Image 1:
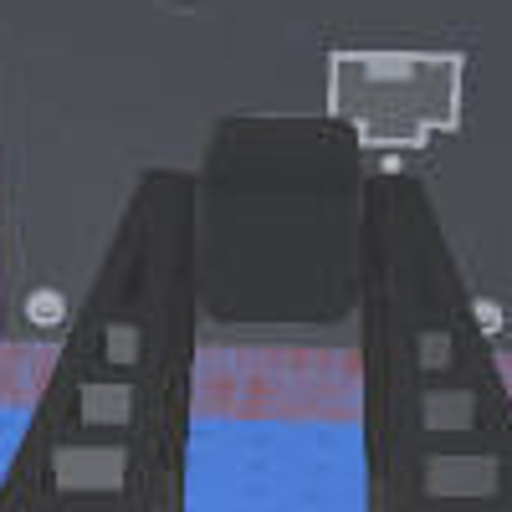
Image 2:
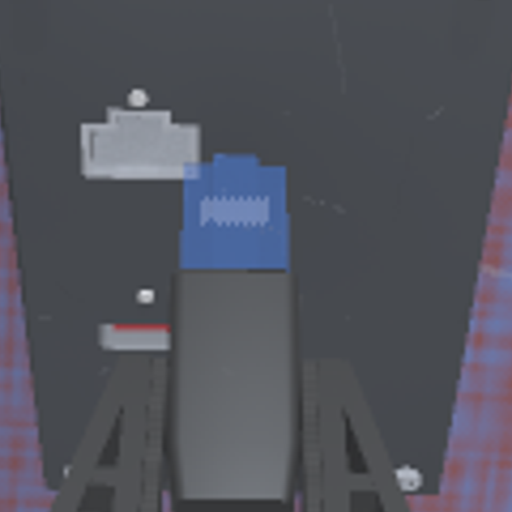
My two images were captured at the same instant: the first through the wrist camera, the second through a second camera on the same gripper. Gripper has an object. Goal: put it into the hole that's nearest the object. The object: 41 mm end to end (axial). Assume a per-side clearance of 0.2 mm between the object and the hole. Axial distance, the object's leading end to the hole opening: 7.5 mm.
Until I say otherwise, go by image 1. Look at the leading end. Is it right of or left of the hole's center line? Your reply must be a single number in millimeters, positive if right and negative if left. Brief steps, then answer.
Leading end at [286, 145], hole at [394, 90]
Gap along the axis ≈ 7.5 mm
Pushed straight in, it lands at [287, 113]
Its miss has a component of 108.2 px left
Scale that way ≈ 9.48 px/mm
Offset = 108.2 / 9.48 = 11.4 mm
So: -11.4
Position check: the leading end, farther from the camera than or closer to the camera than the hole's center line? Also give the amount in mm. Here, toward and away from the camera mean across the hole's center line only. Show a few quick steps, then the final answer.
Image 1: leading end at [286, 145], hole at [394, 90]
Image 2: leading end at [234, 179], hole at [140, 151]
Let g be the gap along the axis, d the offset away from image 1's camera, and s the offset to the right in image 1
s ≈ -11.4 mm
In image 1 it looks 4.7 mm out along the axis: 0.43 g + 0.9 d + 0.06 s = 4.7
In image 2 it looks 2.4 mm out along the axis: 0.69 g - 0.72 d + 0.09 s = 2.4
Solving: g = 7.5 mm, d = 2.4 mm
So: Farther, 2.4 mm
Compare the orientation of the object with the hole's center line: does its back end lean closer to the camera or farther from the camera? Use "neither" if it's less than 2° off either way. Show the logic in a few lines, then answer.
If it were straight, the object would be seen about 27° from end-on
It's seen about 13° from end-on
Its back end leans 27 - 13 = 14° closer to the camera, so its leading end points farther from the camera
So: Closer
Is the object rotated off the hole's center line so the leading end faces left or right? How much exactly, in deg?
0°
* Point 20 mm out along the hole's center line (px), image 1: [402, 178]
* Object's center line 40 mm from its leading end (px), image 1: [278, 254]
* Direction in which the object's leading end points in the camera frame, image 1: [0.02, -0.21, 0.98]
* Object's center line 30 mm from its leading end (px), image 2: [233, 418]
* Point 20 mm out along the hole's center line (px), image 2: [132, 275]
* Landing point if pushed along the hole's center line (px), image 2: [235, 134]
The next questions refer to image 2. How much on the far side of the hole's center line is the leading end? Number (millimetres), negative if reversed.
-3.4
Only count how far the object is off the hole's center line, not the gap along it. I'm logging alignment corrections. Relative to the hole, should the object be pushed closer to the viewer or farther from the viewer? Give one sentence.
It should be pushed farther from the viewer.
